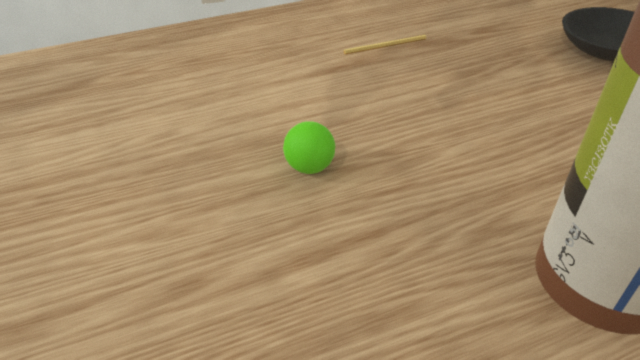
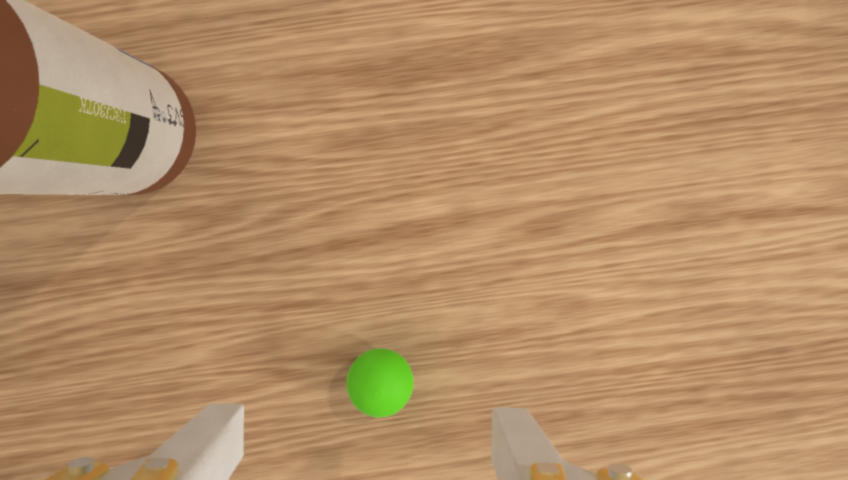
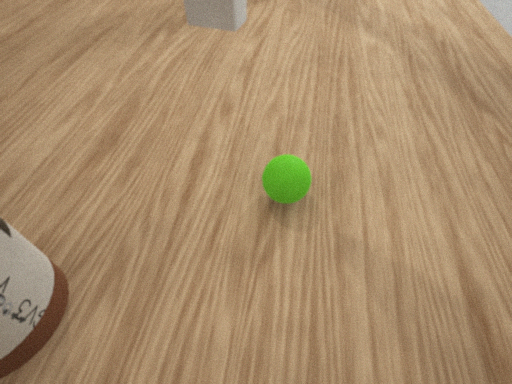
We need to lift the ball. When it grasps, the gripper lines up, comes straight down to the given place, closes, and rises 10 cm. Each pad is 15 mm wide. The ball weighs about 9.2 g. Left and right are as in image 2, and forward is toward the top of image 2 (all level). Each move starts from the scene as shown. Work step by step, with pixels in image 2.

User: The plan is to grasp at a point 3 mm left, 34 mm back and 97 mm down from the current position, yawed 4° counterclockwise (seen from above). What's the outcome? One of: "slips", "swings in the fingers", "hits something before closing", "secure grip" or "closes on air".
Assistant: Open fingertips: (302, 421) and (454, 413)
Their height above the table: 22 mm
Way in: clear.
The fingers overlap it by 8 mm from their tips.
They meet a corner or a slope.
That's too steep for friction to hold.
Answer: slips

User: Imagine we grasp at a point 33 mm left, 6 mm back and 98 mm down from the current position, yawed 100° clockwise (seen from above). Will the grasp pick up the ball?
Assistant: Open fingertips: (297, 430) and (325, 283)
Their height above the table: 20 mm
Way in: clear.
Between the pads: nothing. They close 10 mm to the side of it.
Answer: No

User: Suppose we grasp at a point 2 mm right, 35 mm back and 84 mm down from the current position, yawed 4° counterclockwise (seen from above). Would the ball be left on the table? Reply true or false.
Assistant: Open fingertips: (307, 435) and (467, 426)
Their height above the table: 34 mm
Way in: clear.
Between the pads: nothing. They close 5 mm short of it.
Answer: true

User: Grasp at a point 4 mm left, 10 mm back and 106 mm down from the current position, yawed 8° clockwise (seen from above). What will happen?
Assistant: Open fingertips: (303, 348) and (450, 371)
Their height above the table: 12 mm
Way in: clear.
The fingers overlap it by 18 mm from their tips.
Width at the pads: 29 mm
Once gripped, the pads press on it about 10° from head-on.
Weight: about 9.2 g
Center of mass: (380, 382), 9 mm horizontally from the middle of where it's gripped
The pads can hold that.
Answer: It's held firmly, and lifts cleanly.

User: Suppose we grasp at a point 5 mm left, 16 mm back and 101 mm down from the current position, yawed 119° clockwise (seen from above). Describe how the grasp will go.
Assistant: Open fingertips: (334, 439) and (410, 311)
Their height above the table: 17 mm
Way in: clear.
The fingers overlap it by 13 mm from their tips.
Width at the pads: 29 mm
Once gripped, the pads press on it about 10° from head-on.
Weight: about 9.2 g
Center of mass: (380, 382), 5 mm horizontally from the middle of where it's gripped
The pads can hold that.
Answer: It's held firmly, and lifts cleanly.
